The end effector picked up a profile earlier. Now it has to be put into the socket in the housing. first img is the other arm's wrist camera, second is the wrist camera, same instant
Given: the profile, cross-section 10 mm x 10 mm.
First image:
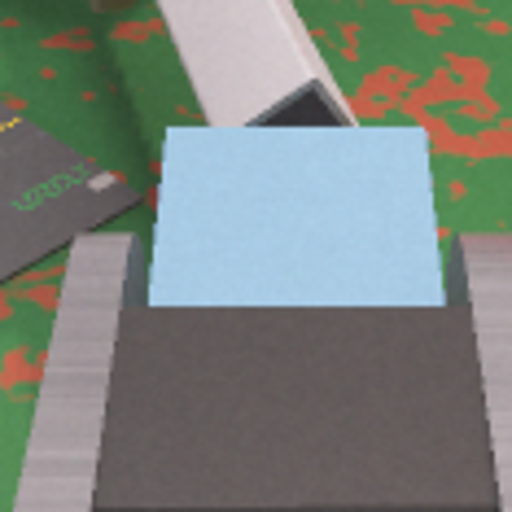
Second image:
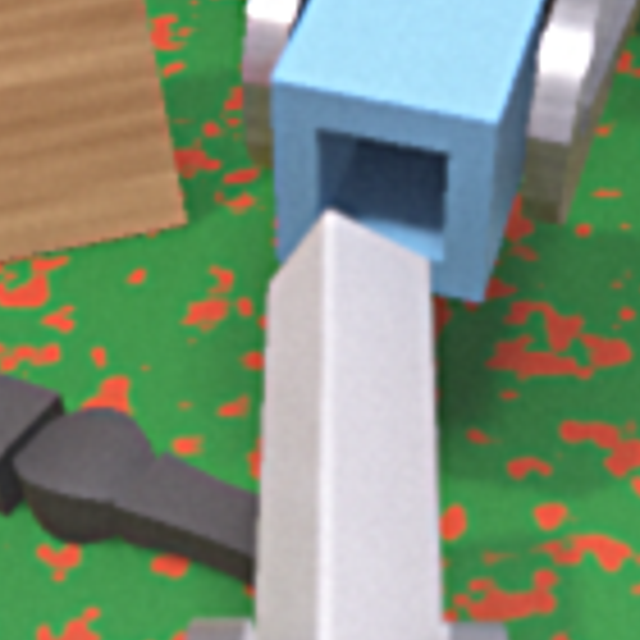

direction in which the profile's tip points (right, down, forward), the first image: [0.30, 0.60, -0.74]
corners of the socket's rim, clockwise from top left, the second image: (316, 126), (449, 152), (442, 261), (317, 236)
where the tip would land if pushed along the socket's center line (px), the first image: (297, 229)
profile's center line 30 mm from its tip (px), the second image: (347, 564)
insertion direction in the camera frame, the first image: [0.04, 0.64, -0.76]
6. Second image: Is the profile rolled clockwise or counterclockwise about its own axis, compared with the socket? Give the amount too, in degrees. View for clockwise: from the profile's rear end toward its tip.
clockwise, 32°
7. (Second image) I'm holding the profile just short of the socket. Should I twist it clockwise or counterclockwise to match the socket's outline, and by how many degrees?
Counterclockwise, 32 degrees.
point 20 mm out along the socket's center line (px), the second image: (318, 352)
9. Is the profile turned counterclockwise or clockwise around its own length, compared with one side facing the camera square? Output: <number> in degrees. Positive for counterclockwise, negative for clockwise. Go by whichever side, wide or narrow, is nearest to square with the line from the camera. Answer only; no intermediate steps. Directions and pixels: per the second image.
-32
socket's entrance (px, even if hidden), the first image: (296, 228)
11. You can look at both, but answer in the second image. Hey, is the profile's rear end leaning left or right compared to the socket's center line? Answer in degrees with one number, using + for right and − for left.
+15
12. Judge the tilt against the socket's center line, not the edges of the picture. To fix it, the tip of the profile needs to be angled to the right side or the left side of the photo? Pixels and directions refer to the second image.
It needs to be angled to the right side.
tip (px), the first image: (296, 150)
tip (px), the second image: (348, 276)
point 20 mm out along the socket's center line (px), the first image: (296, 87)
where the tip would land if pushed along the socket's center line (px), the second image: (380, 196)
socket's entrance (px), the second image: (381, 196)
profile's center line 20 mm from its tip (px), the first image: (240, 34)
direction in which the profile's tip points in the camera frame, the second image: [-0.03, -0.83, 0.55]
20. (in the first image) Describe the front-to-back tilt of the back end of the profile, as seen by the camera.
Leaning away from the camera
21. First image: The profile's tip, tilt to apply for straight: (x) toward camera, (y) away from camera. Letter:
y
